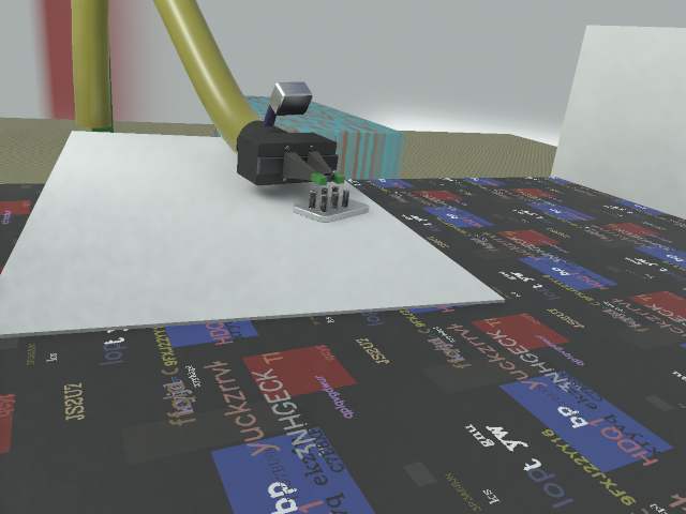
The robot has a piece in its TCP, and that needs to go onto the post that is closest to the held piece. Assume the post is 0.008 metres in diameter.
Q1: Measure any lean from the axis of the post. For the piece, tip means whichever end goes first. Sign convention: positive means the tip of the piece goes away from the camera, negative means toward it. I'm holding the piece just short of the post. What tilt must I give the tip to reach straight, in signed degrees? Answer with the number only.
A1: -9
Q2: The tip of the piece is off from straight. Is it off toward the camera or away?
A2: away
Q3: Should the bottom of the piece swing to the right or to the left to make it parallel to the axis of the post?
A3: left
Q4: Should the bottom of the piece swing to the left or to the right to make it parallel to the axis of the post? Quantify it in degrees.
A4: left, 13°
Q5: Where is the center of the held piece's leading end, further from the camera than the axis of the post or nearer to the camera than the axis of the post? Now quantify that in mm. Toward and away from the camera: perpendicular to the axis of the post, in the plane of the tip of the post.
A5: Unclear from this view: somewhere between 6.0 mm nearer and 14.0 mm further. A closer look or another angle would help.
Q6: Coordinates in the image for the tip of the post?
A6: x=324, y=188
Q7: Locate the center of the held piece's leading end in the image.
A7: x=328, y=179
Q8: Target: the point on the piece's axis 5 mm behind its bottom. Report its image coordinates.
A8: x=328, y=175
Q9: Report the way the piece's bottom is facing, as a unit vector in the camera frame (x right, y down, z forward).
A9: [0.12, 0.86, 0.50]
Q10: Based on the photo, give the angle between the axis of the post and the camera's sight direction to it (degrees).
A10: 76°
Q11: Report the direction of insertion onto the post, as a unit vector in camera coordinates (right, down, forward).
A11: [-0.10, 0.93, 0.36]
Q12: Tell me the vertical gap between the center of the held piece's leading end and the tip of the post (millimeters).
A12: 10.1 mm
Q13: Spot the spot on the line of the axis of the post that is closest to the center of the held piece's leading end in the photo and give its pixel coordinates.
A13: x=325, y=180
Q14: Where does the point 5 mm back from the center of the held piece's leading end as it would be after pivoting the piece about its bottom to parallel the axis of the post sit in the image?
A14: x=329, y=175
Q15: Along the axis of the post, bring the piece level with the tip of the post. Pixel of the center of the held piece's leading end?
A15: x=328, y=188
